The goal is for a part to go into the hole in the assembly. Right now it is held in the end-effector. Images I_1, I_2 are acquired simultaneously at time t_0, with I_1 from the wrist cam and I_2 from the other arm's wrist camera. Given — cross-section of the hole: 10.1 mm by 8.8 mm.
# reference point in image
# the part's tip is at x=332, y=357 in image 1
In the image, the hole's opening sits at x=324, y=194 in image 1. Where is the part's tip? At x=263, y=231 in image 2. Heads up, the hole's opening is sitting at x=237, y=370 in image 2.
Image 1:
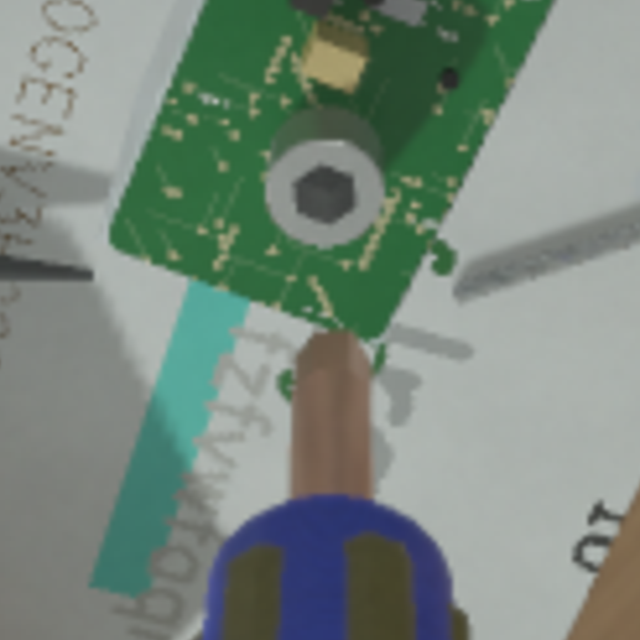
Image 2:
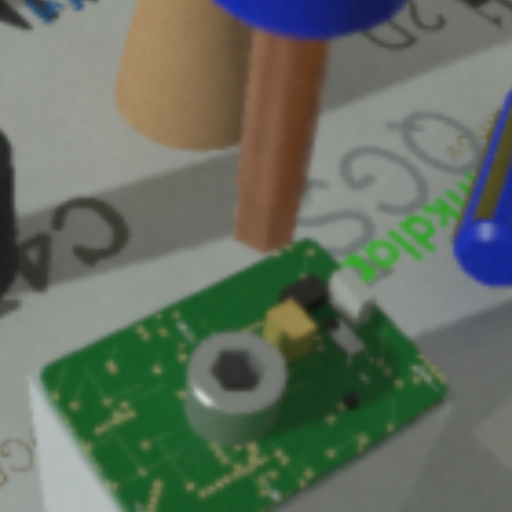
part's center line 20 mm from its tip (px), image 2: x=279, y=129
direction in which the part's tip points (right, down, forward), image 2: [0.01, 0.72, 0.70]
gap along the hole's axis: 40 mm

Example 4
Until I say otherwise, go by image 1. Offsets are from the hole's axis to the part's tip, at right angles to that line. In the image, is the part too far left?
No

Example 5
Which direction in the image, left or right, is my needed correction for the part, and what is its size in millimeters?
Left, 1 mm
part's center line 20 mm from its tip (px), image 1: x=331, y=451
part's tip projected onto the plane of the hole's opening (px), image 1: x=333, y=210
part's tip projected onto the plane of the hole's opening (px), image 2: x=236, y=383
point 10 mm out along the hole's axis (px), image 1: x=324, y=226

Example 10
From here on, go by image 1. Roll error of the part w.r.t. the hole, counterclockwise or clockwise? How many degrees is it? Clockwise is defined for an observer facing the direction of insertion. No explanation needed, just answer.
23° counterclockwise

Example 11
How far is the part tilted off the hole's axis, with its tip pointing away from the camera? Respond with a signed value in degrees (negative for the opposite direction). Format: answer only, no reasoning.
0
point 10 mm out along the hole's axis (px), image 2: x=243, y=337

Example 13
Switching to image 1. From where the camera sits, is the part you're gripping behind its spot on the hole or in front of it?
Behind

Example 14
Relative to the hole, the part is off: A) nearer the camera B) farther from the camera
B

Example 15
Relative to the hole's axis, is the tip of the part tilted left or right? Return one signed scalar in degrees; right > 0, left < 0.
0
